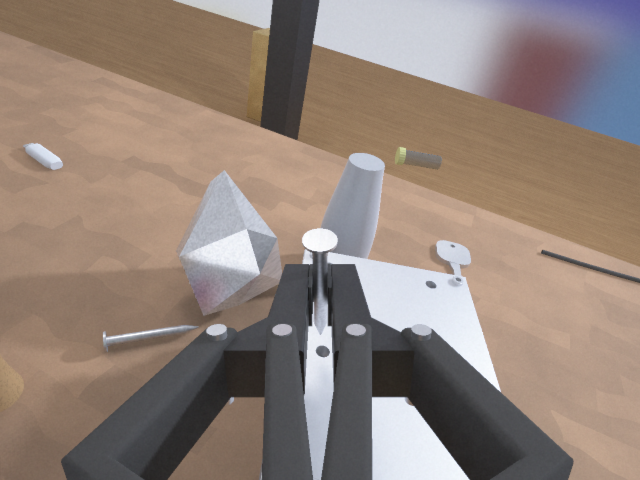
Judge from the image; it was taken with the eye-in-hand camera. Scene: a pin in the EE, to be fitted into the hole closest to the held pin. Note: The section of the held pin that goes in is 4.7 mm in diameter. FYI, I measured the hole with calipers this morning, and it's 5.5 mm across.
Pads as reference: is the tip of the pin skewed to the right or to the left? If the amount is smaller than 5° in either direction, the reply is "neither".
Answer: neither
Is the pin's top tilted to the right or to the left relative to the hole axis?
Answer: Left
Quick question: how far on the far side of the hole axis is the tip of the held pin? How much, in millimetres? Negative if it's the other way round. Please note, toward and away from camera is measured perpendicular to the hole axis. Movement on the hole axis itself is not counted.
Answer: -0.7
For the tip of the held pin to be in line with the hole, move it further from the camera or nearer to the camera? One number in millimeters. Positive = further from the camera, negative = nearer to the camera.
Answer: 0.7
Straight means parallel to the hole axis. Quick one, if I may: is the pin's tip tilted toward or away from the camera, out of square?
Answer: Away
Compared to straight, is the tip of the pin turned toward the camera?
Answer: No
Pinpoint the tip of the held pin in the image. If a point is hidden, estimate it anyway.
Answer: (320, 334)
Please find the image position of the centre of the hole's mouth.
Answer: (322, 351)
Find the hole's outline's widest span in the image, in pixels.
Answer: 14 px
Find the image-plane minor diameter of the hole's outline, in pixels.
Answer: 11 px
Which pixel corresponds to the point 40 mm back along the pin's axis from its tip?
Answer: (319, 252)
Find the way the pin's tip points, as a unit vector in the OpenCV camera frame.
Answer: [0.00, 0.75, 0.66]
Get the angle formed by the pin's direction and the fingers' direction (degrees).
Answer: 72°
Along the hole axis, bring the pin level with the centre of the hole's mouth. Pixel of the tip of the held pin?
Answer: (315, 350)
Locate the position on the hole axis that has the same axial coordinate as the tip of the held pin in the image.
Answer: (327, 334)
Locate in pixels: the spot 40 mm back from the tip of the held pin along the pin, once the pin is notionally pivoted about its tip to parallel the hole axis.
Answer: (344, 249)
